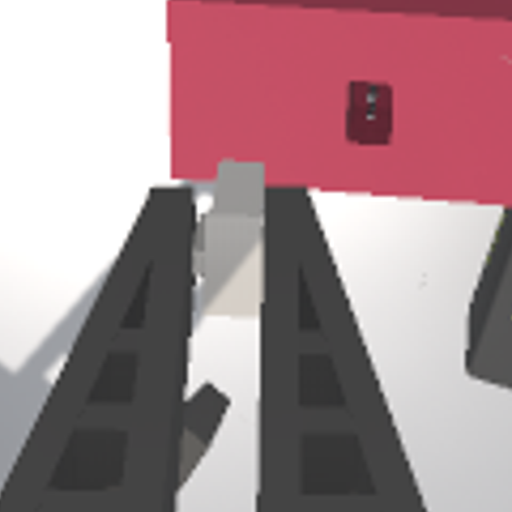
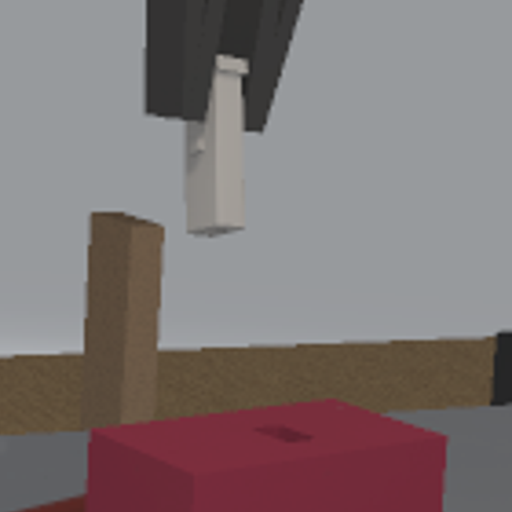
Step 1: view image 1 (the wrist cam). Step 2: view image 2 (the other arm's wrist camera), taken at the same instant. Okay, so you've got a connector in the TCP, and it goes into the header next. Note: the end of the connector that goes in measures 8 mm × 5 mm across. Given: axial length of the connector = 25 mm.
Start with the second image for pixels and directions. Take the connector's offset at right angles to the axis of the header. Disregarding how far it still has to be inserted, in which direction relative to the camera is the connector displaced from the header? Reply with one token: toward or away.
toward
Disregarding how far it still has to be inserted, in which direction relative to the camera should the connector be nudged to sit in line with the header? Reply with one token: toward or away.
away
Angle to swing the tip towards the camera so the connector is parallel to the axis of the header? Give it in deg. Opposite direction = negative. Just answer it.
-17
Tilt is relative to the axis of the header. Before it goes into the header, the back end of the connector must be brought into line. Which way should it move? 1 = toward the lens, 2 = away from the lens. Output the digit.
1
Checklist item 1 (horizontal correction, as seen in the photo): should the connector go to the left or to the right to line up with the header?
Right
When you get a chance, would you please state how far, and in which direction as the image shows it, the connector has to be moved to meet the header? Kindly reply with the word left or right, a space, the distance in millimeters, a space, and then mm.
right 12 mm
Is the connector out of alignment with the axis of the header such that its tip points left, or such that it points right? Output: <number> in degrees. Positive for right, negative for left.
5
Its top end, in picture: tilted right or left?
left
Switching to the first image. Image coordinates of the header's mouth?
(369, 113)
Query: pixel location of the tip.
(240, 197)
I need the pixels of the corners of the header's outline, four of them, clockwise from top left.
(346, 80), (392, 83), (391, 146), (346, 143)
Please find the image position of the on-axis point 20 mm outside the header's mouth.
(353, 197)
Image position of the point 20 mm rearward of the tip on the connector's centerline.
(234, 251)
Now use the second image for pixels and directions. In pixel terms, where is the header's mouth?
(283, 433)
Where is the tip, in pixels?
(215, 232)
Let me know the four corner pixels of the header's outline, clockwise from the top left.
(250, 428), (278, 424), (317, 438), (288, 443)
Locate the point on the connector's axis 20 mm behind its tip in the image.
(212, 96)
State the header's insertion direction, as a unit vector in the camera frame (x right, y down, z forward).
[-0.05, 0.99, 0.10]
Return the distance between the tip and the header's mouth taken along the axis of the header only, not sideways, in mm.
30 mm
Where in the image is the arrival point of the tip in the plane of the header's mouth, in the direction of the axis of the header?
(203, 434)
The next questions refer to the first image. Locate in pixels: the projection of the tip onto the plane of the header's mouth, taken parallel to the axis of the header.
(277, 73)
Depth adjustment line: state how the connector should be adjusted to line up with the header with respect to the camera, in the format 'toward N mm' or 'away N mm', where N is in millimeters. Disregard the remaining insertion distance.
away 2 mm
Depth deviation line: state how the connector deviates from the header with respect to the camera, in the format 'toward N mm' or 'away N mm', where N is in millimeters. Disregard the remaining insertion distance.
toward 2 mm
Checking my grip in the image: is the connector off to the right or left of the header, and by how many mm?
Left, 12 mm
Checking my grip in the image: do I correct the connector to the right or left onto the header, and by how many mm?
Right, 12 mm
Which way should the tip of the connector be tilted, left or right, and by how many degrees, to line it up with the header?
Right, 4 degrees
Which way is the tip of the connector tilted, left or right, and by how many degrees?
Left, 4 degrees
